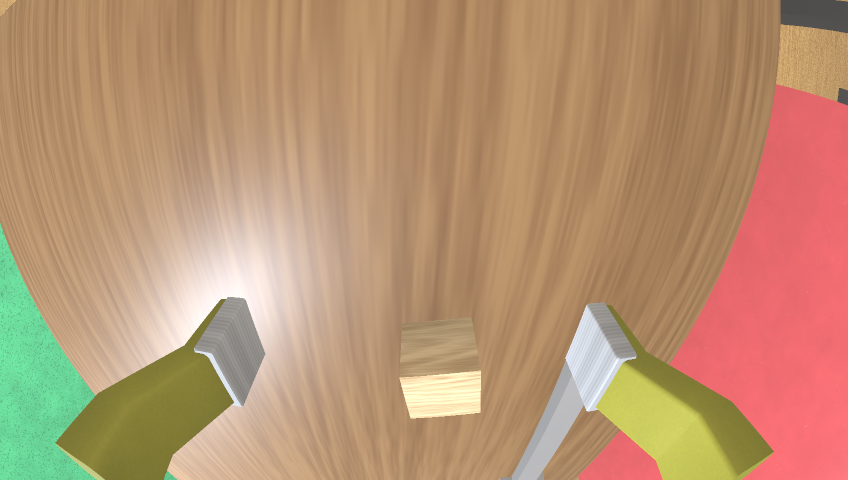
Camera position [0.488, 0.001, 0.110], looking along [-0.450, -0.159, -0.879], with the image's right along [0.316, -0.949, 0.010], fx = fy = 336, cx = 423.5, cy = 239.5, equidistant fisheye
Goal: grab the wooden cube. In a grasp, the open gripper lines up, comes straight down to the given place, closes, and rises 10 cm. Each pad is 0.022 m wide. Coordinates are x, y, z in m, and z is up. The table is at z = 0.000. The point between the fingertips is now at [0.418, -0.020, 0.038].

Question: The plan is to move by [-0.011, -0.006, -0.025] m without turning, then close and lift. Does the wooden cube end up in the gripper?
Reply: No.

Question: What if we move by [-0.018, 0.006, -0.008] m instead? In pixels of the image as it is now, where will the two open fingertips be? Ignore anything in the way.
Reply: [248, 340] and [527, 350]

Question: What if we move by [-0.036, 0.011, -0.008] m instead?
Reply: [239, 365] and [493, 379]

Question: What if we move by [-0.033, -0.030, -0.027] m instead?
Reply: [342, 355] and [566, 352]

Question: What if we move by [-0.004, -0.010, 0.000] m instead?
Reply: [283, 345] and [588, 345]

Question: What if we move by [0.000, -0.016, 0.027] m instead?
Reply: [277, 410] and [639, 398]

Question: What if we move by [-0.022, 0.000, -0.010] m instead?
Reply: [265, 347] and [535, 354]
